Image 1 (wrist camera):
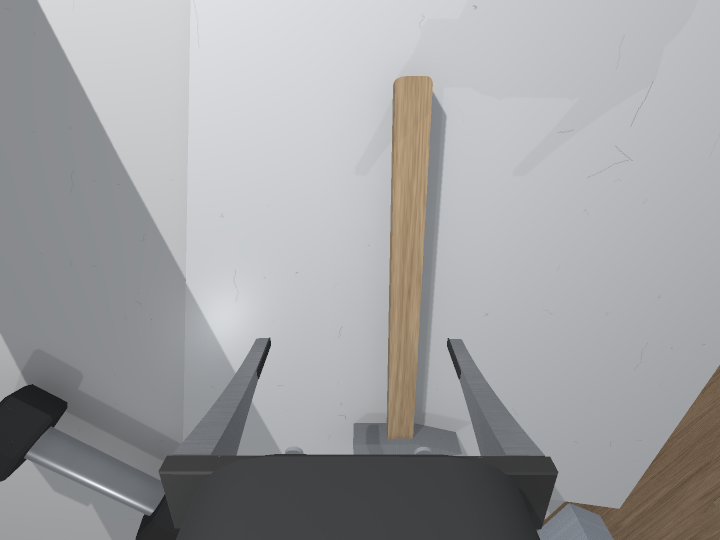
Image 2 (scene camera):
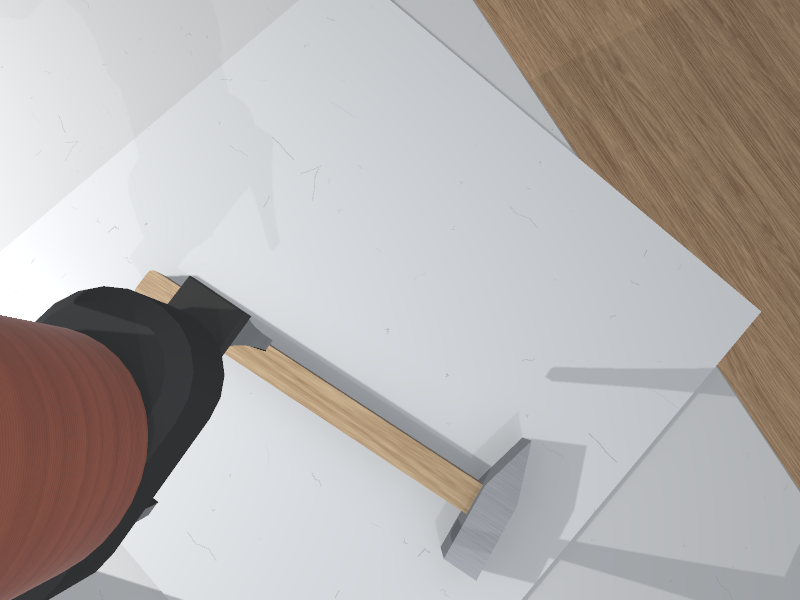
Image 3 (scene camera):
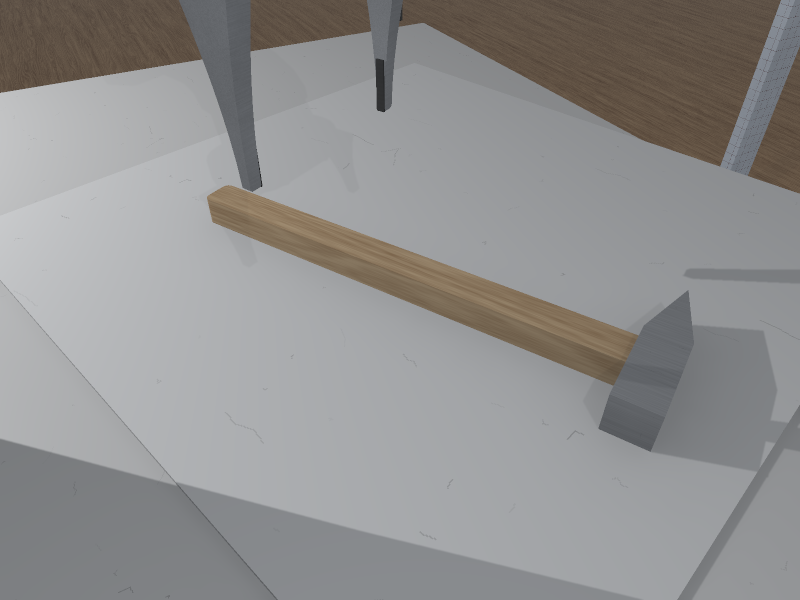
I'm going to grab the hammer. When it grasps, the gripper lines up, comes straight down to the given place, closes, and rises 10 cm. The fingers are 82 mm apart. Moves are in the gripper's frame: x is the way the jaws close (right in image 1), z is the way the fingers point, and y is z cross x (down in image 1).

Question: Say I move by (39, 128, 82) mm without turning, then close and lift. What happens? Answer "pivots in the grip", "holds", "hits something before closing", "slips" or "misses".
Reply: holds

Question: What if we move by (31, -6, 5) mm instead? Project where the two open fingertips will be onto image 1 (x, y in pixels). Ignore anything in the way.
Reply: (337, 324) and (512, 324)

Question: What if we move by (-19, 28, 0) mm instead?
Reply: (236, 388) and (402, 389)
